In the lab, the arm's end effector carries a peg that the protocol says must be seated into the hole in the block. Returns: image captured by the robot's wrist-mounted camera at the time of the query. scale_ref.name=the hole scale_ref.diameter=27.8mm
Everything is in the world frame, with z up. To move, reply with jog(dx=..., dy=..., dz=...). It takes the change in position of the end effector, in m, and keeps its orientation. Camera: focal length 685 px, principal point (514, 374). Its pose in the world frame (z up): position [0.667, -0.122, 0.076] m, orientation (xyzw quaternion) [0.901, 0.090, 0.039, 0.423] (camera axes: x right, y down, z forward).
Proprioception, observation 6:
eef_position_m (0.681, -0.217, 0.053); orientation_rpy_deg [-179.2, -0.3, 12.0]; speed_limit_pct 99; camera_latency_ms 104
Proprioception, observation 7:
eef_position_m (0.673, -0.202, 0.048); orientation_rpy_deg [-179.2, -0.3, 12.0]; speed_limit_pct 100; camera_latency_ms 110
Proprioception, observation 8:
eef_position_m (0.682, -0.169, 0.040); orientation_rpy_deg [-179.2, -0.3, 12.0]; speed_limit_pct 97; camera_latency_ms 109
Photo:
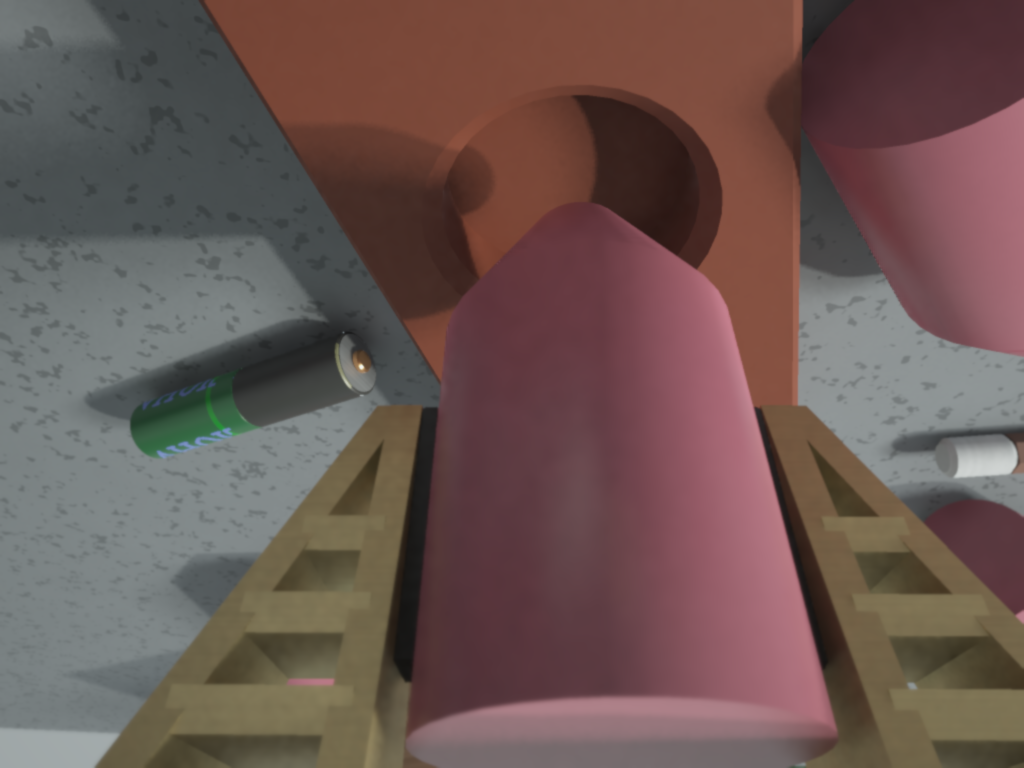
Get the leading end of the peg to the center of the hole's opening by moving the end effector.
jog(dx=-0.001, dy=0.001, dz=-0.001)
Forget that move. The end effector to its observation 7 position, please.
jog(dx=-0.009, dy=-0.033, dz=0.008)
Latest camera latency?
109 ms
